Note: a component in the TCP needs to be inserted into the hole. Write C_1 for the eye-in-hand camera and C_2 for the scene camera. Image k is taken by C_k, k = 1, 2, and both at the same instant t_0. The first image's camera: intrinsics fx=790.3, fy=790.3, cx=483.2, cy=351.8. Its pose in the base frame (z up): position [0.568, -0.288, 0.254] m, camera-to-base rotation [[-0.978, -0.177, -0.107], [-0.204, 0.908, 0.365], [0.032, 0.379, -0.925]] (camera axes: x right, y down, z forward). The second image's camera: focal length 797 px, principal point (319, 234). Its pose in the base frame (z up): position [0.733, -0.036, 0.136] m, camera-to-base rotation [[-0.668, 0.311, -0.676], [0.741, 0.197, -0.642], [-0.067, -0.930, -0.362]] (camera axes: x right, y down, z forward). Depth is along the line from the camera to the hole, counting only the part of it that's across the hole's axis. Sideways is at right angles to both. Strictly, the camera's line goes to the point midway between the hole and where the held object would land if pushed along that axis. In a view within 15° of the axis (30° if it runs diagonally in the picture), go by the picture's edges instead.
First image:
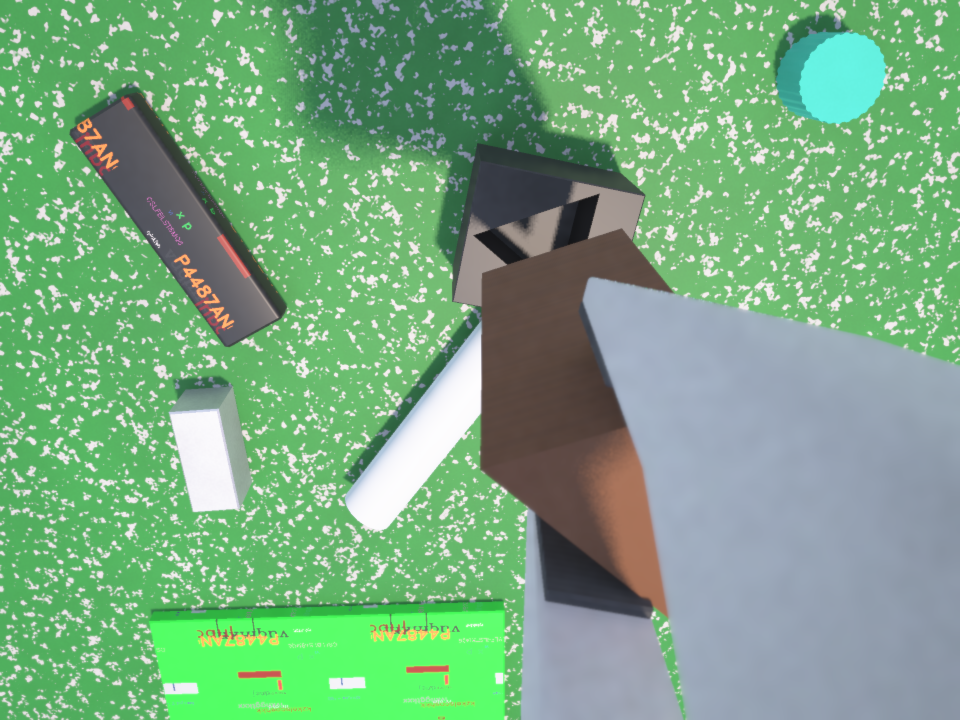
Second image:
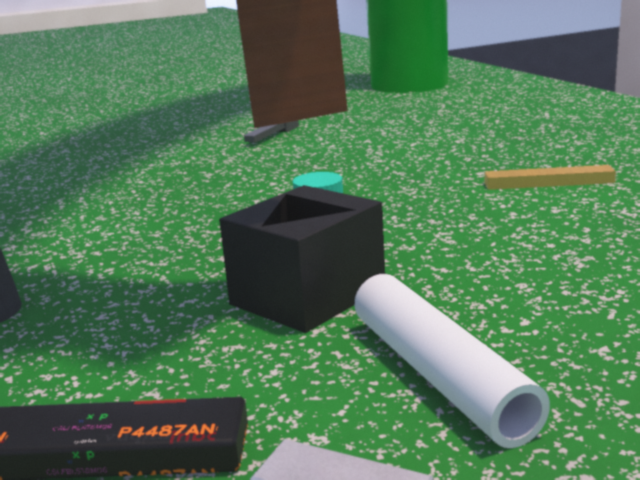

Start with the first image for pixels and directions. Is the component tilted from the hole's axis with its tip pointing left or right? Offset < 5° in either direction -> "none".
none
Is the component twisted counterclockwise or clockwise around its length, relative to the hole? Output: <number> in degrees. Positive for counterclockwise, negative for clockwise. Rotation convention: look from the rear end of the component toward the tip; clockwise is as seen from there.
0
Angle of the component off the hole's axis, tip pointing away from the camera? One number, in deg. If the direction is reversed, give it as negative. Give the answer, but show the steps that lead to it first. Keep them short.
Tip at (562, 289)
50 mm back along its center line: (588, 365)
If it were straight, that would be at (597, 373)
The difference has a component of 10.4 px toward the camera
At about 4.99 px/mm, that's 10.4 / 4.99 = 2.1 mm
Its rear end leans asin(2.1 / 50) = 2° that way, so its tip points away from the camera
=> 2
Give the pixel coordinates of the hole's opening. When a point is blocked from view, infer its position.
(546, 249)
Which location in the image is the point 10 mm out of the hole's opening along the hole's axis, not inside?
(550, 259)
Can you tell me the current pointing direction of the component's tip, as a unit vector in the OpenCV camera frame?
[0.00, -0.35, 0.94]
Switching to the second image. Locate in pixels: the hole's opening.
(301, 209)
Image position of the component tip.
(293, 114)
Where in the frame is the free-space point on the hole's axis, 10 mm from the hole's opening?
(299, 184)
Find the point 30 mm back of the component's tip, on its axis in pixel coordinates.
(283, 29)
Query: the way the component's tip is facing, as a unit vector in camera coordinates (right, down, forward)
[0.11, 0.92, 0.37]
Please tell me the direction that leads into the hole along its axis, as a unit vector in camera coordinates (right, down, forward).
[0.07, 0.93, 0.36]
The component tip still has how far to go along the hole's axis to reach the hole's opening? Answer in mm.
36.6 mm
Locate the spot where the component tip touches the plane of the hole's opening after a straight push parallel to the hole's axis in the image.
(301, 209)
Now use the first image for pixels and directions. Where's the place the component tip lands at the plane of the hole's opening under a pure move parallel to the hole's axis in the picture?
(546, 250)
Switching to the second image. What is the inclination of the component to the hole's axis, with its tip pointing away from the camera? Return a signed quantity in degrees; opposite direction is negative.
1
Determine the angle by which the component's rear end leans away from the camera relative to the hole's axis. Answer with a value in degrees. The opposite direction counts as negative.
-1
